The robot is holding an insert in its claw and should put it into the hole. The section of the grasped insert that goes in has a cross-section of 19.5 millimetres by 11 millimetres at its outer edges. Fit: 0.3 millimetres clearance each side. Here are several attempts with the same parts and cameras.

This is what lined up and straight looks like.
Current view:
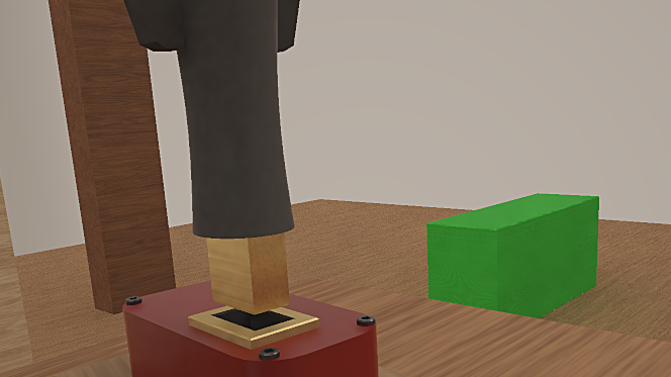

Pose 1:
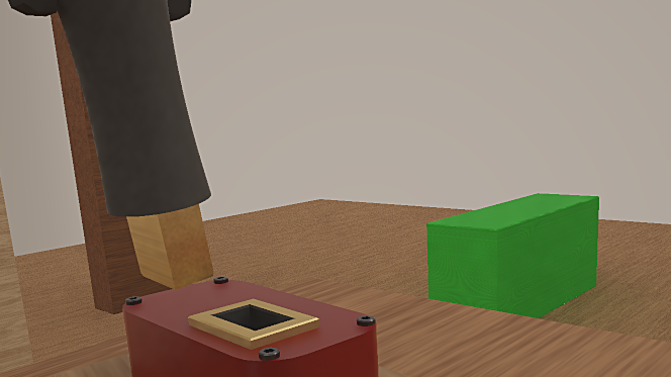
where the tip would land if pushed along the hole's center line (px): (182, 320)

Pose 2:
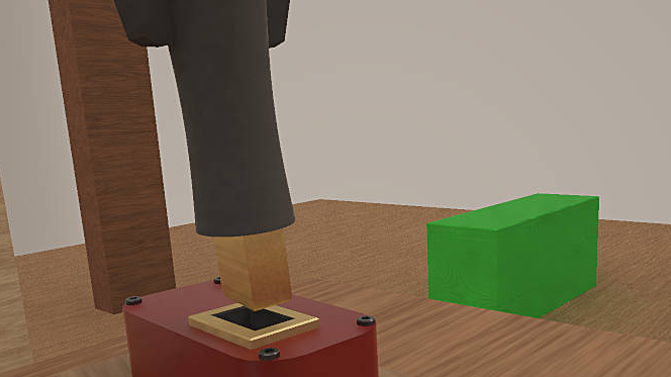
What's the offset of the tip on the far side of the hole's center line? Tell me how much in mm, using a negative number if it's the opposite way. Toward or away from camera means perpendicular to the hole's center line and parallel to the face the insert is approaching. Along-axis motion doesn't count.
0.6
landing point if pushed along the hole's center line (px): (258, 315)

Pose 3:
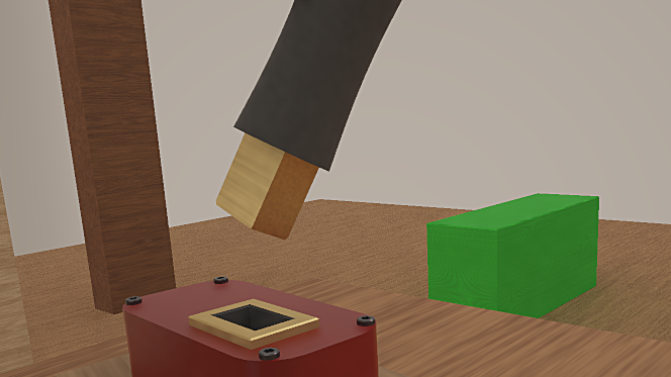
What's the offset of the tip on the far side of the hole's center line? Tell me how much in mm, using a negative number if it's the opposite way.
-2.5
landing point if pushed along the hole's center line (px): (258, 318)

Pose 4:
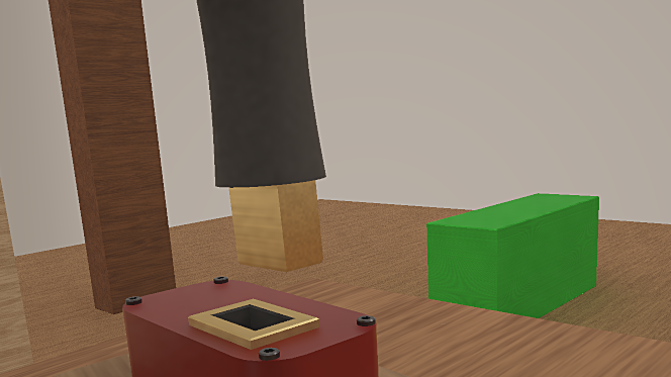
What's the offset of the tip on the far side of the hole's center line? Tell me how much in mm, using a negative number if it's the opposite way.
-13.4
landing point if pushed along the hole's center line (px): (285, 329)

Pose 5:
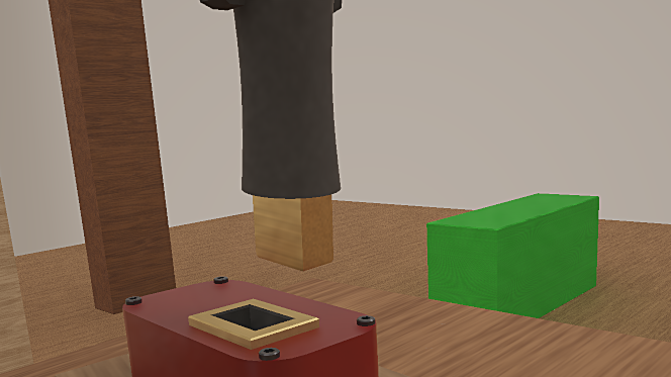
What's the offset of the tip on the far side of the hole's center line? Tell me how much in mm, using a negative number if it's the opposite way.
8.0
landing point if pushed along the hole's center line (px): (297, 304)

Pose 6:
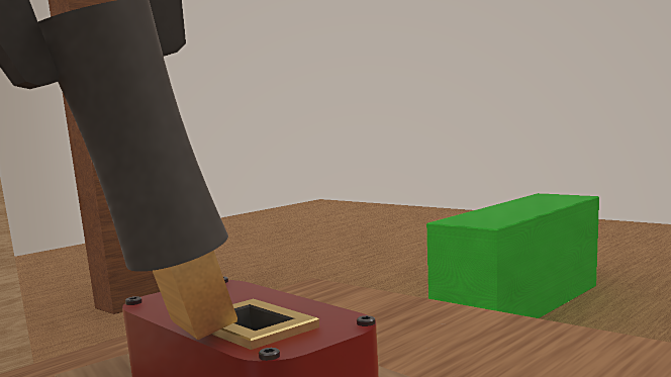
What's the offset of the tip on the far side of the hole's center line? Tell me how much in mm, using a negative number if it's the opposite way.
-4.7
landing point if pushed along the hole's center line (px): (204, 327)

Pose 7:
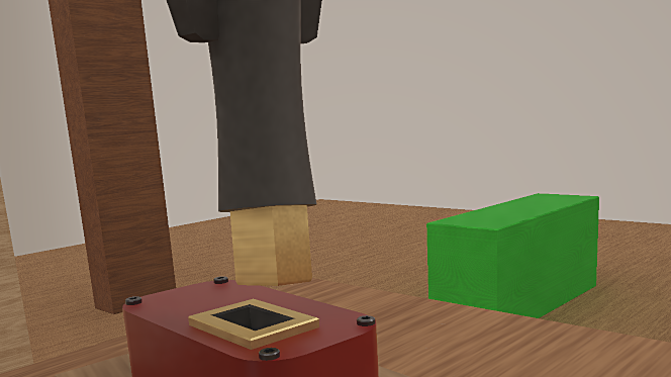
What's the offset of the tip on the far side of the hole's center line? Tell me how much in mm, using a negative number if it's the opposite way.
1.6
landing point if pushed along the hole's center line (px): (276, 312)
